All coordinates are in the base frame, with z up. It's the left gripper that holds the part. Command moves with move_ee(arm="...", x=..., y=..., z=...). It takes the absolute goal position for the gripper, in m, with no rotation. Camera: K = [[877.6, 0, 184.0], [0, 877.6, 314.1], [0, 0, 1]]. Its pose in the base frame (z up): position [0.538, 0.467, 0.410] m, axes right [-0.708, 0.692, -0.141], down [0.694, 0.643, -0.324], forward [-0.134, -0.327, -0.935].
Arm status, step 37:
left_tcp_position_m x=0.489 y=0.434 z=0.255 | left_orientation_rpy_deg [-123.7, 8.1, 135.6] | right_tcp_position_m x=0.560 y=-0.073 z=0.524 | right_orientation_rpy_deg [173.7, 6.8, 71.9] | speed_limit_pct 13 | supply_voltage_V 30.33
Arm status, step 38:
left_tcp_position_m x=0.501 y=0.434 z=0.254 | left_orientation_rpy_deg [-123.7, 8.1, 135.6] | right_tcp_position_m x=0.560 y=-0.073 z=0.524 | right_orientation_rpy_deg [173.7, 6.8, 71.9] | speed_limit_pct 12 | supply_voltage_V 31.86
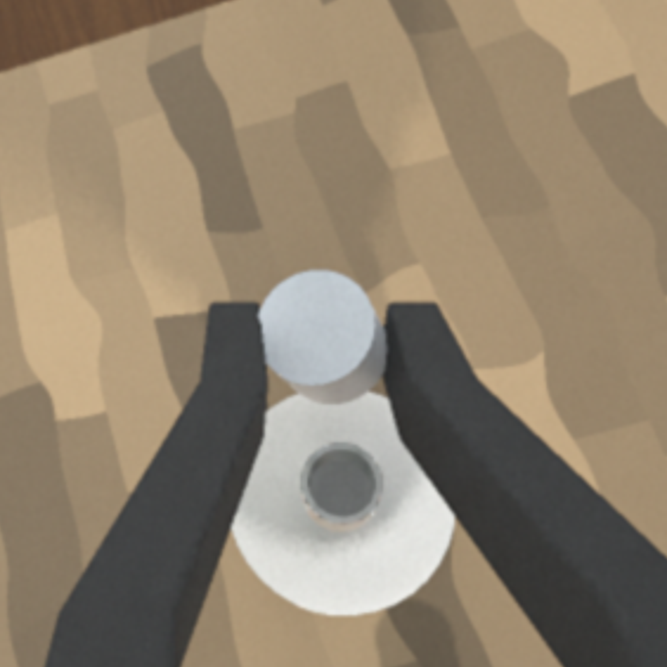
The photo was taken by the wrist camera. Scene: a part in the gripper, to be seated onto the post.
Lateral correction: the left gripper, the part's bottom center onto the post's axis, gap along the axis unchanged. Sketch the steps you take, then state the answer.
Now at x=0.501 y=0.434 z=0.254
Move by x=0.016 y=0.017 z=0.000
x: 0.501 + 0.016 = 0.517
y: 0.434 + 0.017 = 0.451
z: 0.254 + 0.000 = 0.254
Answer: move_ee(arm="left", x=0.517, y=0.451, z=0.254)
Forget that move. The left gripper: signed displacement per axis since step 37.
x=0.012 y=0.000 z=-0.001
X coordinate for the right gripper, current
0.560 m
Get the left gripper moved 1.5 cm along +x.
move_ee(arm="left", x=0.516, y=0.434, z=0.254)
